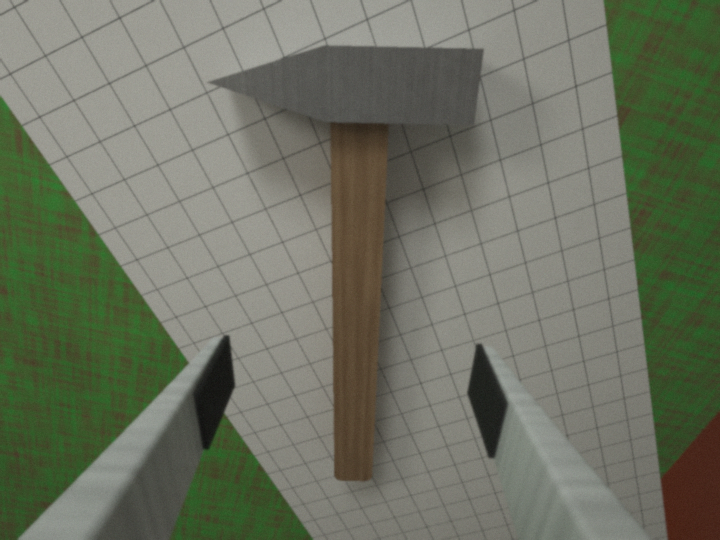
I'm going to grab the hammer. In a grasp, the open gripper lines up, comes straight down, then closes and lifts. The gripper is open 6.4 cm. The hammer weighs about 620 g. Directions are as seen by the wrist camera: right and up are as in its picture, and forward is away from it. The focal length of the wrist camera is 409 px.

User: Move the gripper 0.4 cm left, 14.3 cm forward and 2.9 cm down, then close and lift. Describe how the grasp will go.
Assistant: It swings in the fingers, since they grip too far from its center of mass.

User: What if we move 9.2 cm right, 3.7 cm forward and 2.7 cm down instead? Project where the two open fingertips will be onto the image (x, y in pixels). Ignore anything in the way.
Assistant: (520, 412) and (697, 417)

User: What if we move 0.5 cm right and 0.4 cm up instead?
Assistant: (250, 345) and (488, 353)
